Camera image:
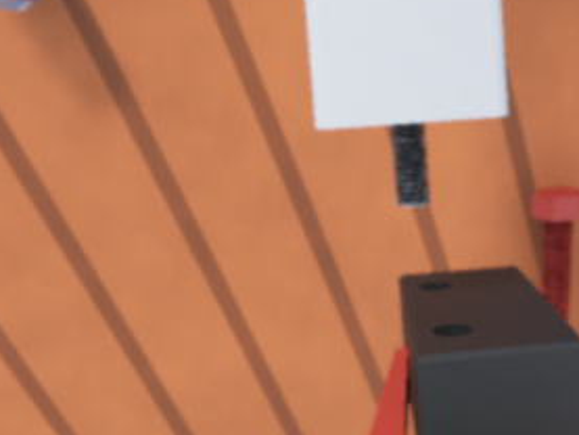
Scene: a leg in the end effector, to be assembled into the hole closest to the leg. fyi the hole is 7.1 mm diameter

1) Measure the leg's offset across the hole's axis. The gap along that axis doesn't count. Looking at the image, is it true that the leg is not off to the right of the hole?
Yes
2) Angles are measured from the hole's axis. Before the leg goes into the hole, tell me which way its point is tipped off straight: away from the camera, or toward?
Away
